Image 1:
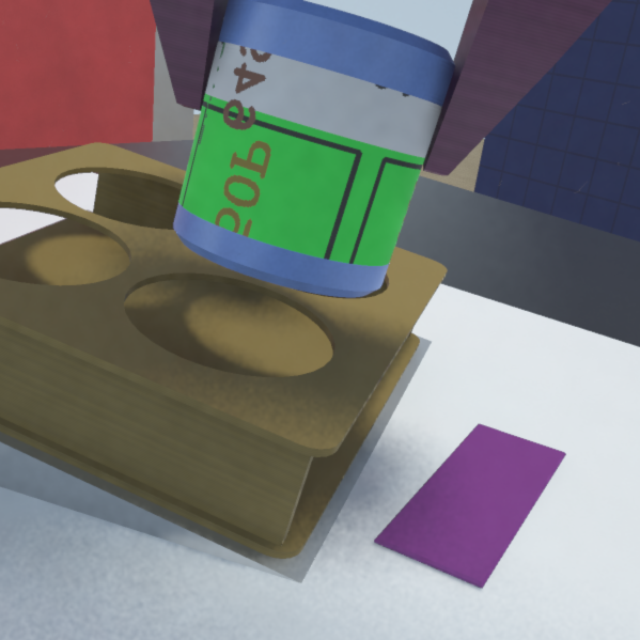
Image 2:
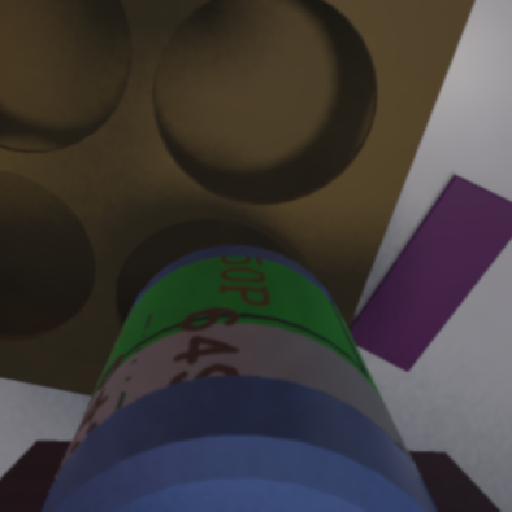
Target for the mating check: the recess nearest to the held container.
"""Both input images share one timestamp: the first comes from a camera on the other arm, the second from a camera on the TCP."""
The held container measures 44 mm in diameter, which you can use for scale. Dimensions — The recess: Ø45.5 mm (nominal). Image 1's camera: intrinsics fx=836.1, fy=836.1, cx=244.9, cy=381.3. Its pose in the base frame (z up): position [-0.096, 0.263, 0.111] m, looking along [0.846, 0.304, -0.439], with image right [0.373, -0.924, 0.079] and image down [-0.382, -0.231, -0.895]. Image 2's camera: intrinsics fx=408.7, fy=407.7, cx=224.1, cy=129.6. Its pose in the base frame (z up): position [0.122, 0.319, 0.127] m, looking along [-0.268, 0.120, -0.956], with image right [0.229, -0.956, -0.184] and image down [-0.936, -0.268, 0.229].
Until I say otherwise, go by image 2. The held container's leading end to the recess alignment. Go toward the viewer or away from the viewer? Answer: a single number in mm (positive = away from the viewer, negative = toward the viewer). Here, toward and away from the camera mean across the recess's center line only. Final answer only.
2

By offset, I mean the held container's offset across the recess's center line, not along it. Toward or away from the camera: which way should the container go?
Away from the camera

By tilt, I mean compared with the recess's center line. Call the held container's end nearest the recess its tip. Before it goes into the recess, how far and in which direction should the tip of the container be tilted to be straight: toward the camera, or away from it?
10° toward the camera

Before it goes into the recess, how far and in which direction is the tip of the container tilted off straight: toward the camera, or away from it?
10° away from the camera
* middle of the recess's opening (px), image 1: (231, 320)
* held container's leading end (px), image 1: (275, 262)
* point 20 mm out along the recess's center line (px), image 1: (253, 231)
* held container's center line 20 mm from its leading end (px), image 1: (303, 165)
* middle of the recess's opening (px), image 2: (209, 305)
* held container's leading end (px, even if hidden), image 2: (234, 346)
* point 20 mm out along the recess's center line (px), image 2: (203, 378)
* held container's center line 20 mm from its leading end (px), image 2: (235, 429)
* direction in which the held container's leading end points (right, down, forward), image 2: [0.01, -0.10, 0.99]
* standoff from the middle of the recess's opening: 14 mm
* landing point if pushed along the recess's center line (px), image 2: (234, 299)
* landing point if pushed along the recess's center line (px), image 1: (258, 324)

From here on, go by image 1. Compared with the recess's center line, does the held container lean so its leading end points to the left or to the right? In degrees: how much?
1° left
